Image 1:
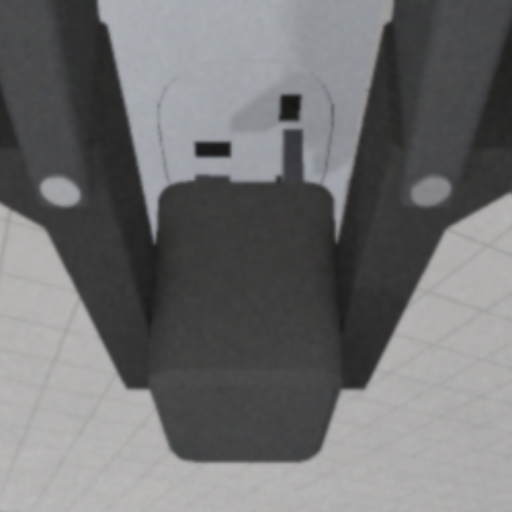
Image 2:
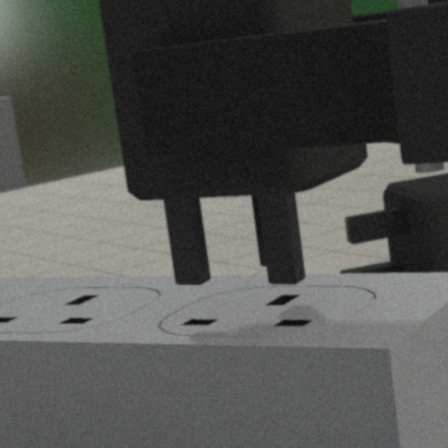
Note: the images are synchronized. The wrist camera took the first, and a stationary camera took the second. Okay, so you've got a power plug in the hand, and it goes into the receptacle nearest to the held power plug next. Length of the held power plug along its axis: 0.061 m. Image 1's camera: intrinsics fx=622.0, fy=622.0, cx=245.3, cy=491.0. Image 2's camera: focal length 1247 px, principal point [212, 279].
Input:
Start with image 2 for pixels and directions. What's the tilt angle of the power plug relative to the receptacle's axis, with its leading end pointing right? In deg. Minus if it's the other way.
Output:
-0.2
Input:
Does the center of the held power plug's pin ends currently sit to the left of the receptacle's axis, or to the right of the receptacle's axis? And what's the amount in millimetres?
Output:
0.1 mm left
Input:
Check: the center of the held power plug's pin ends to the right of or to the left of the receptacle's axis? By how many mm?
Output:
0.1 mm left
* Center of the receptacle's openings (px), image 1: [245, 149]
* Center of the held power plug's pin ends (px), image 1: [246, 179]
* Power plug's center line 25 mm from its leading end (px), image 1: [246, 274]
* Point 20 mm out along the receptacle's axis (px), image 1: [245, 222]
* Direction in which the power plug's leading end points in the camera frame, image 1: [0.00, -0.96, 0.29]
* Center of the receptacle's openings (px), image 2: [266, 309]
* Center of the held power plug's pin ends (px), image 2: [261, 271]
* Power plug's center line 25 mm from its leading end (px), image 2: [245, 153]
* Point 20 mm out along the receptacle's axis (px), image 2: [254, 217]
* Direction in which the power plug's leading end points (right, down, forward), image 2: [0.14, 0.97, 0.21]
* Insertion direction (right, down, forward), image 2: [0.14, 0.97, 0.22]
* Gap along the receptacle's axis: 8.4 mm
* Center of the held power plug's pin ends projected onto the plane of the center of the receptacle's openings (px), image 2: [266, 310]
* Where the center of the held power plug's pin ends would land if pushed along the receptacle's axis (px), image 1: [246, 149]
